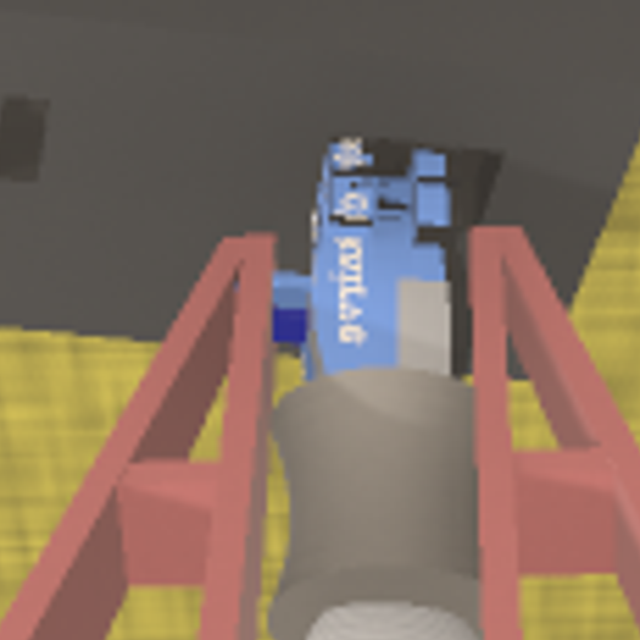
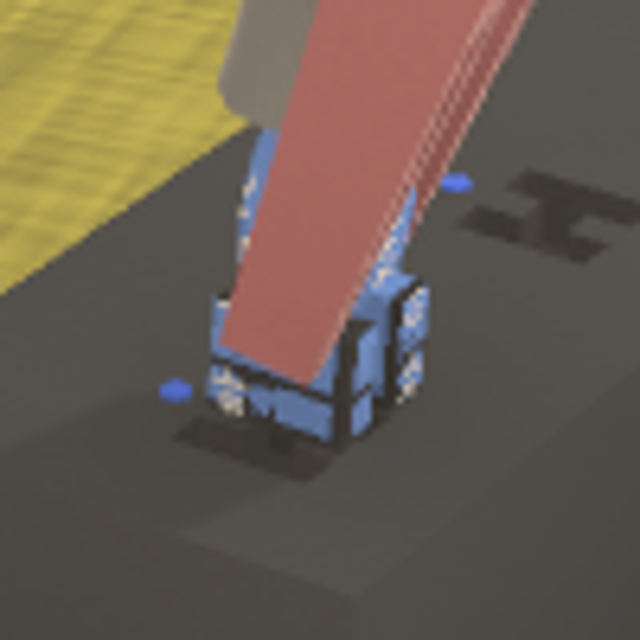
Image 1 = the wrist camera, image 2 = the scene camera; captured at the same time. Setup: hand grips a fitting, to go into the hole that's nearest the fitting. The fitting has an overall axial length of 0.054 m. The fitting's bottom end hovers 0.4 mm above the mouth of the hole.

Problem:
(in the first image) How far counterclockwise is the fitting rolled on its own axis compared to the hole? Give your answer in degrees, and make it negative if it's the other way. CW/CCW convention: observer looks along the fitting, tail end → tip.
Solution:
1
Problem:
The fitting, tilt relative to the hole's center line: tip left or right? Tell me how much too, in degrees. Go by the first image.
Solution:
0°
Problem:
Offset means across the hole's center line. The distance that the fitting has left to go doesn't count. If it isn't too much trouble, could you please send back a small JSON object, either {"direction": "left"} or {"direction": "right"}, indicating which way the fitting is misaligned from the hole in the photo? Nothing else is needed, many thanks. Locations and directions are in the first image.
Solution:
{"direction": "left"}
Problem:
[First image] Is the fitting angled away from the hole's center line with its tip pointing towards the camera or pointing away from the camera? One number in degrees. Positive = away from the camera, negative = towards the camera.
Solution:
2
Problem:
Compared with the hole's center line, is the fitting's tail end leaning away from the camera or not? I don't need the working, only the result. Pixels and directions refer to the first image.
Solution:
No
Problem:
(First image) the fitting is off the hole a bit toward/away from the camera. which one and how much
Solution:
toward, 1.1 mm
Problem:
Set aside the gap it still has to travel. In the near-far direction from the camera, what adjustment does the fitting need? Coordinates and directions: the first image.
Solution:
Move it farther from the camera.
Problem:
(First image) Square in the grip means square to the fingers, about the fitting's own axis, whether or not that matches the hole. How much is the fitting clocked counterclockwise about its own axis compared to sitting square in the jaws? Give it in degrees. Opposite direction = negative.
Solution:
-12
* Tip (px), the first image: [383, 181]
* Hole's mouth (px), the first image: [427, 185]
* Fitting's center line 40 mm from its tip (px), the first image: [394, 621]
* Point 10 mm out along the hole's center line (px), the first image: [431, 286]
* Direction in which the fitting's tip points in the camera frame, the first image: [-0.02, -0.65, 0.76]
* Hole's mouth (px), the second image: [279, 428]
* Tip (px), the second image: [313, 401]
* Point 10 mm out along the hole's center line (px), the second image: [283, 293]
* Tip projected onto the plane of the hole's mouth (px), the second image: [313, 406]
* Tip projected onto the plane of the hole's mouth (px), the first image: [383, 178]
